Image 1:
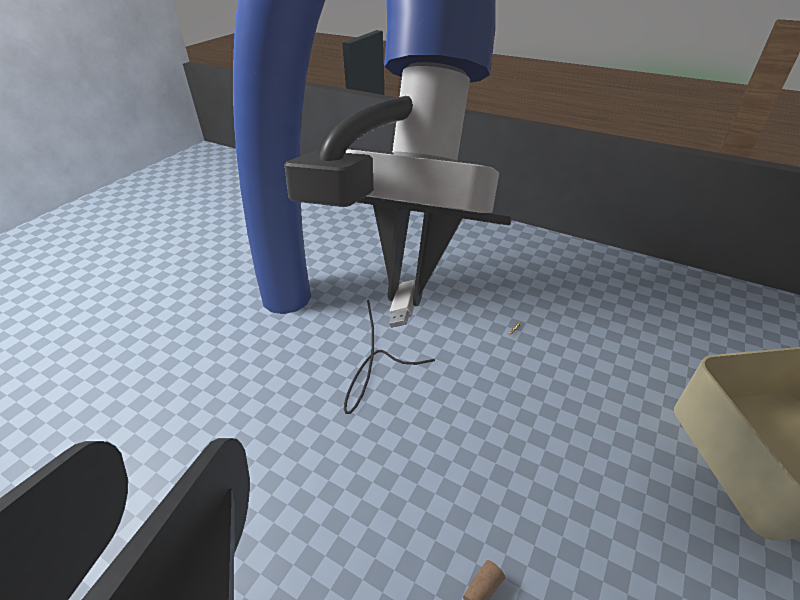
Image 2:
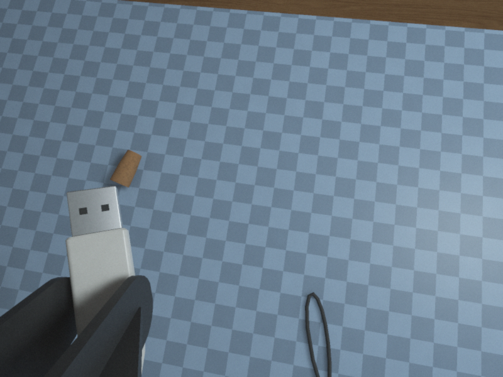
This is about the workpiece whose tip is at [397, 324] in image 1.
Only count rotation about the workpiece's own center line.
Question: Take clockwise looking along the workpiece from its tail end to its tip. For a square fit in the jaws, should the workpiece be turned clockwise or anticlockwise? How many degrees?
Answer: 22° anticlockwise
